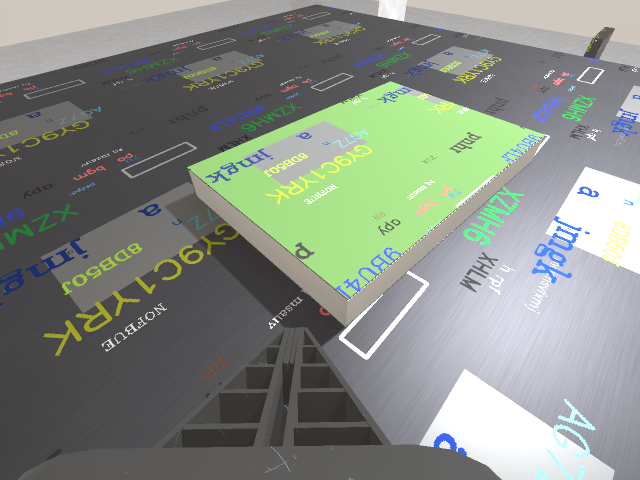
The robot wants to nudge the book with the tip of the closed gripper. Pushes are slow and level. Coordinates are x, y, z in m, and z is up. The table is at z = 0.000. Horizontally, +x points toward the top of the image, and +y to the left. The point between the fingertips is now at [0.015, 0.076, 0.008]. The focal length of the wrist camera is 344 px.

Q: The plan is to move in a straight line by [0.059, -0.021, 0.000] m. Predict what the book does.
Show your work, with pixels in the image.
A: The push goes from [295, 344] to [337, 246].
In the image, it goes mostly up.
The center of mass is at [375, 164]. Projected to the push's height, it's at [374, 168].
The push's line passes through the center of mass.
Pushing up, through the center of mass, slides it with almost no turn.
Answer: It slides along with almost no turn.
